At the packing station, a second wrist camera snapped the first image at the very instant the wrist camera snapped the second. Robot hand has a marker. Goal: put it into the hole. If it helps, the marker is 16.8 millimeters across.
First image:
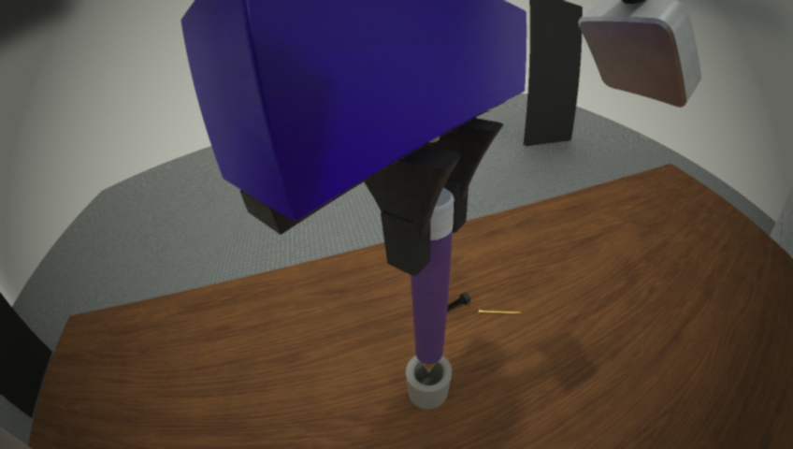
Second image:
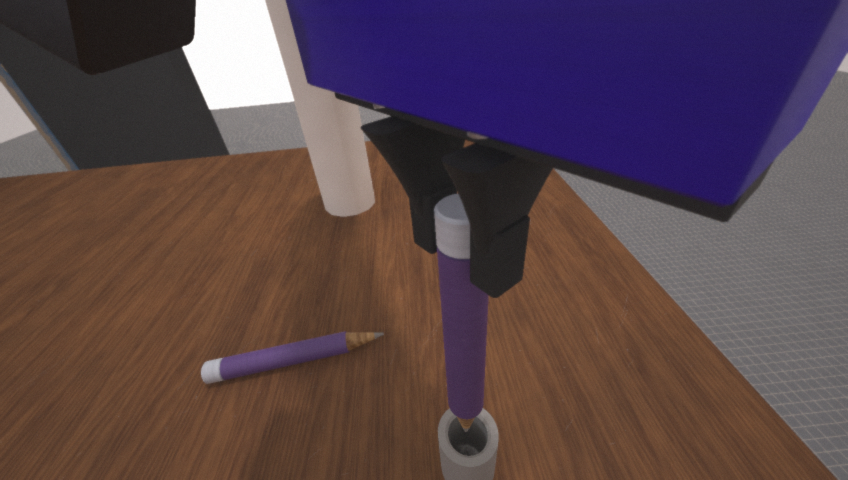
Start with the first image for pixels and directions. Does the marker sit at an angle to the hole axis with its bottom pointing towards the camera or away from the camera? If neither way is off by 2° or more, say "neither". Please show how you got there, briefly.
Bottom at (428, 371)
50 mm back along its center line: (429, 335)
If it were straight, that would be at (429, 334)
The difference has a component of 0.4 px towards the camera
At about 1.52 px/mm, that's 0.4 / 1.52 = 0.3 mm
Its top leans asin(0.3 / 50) = 0° that way
Answer: neither

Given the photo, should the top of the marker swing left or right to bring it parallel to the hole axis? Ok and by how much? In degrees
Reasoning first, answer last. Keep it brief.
Bottom at (428, 371)
50 mm back along its center line: (429, 335)
If it were straight, that would be at (429, 334)
The difference has a component of 0.2 px left
At about 1.82 px/mm, that's 0.2 / 1.82 = 0.1 mm
Its top leans asin(0.1 / 50) = 0° that way
Answer: 0°

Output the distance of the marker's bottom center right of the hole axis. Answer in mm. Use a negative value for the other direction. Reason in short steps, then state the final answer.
Bottom at (428, 371), hole at (428, 371)
Gap along the axis ≈ 1.6 mm
Pushed straight in, it lands at (428, 372)
Its miss has a component of 0.1 px left
Scale that way ≈ 1.45 px/mm
Offset = 0.1 / 1.45 = 0.1 mm
Answer: -0.1
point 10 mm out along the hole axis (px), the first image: (429, 365)
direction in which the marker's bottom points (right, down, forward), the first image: [0.08, 0.80, 0.59]
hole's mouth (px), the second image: (467, 432)
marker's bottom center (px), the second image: (466, 430)
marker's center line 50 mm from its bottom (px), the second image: (465, 377)
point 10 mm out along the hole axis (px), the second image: (467, 423)
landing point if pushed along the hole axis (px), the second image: (466, 431)

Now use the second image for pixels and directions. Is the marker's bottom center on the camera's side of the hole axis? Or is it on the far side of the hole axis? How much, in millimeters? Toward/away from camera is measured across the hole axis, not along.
far side, 0.3 mm

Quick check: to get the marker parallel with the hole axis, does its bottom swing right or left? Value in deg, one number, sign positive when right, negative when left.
0
